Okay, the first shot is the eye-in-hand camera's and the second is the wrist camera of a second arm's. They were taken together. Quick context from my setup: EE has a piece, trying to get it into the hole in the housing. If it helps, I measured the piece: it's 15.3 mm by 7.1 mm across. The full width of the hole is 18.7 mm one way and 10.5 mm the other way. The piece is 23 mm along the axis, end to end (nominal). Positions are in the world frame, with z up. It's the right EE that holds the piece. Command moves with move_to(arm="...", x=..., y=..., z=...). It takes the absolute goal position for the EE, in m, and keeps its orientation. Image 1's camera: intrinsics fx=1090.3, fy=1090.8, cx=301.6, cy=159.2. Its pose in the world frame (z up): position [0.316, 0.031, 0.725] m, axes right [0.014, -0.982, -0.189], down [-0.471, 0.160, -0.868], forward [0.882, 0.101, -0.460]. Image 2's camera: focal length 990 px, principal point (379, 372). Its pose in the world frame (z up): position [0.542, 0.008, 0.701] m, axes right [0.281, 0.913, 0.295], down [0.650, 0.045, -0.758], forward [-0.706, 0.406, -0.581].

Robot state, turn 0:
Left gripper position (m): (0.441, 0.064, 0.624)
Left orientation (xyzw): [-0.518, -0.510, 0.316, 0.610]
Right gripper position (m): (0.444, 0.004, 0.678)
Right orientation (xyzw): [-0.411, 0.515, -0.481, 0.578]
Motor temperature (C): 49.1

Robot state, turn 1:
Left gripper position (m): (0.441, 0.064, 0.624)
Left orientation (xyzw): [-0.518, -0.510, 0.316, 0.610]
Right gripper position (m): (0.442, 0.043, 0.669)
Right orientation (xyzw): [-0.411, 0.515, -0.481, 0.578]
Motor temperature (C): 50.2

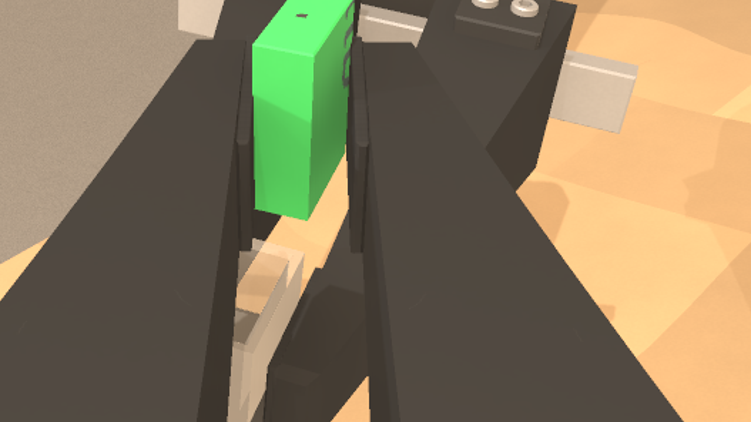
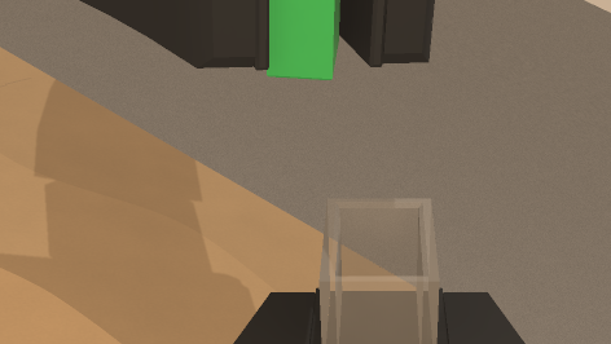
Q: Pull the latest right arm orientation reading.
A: [-0.411, 0.515, -0.481, 0.578]

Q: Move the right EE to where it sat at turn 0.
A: move_to(arm="right", x=0.444, y=0.004, z=0.678)
